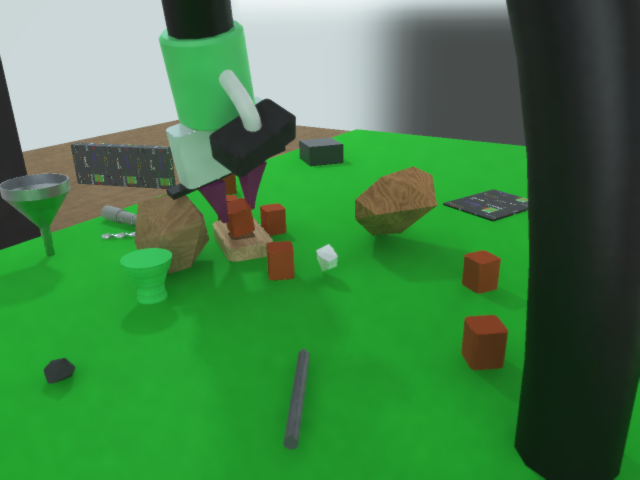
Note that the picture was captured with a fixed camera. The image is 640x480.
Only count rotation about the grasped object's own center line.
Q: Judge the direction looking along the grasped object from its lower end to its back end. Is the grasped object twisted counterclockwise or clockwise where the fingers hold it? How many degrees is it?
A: counterclockwise, 11°

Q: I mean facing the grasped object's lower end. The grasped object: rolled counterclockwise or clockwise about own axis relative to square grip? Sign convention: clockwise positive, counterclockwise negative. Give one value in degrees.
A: -11

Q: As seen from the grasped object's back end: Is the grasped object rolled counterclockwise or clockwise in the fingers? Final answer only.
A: clockwise
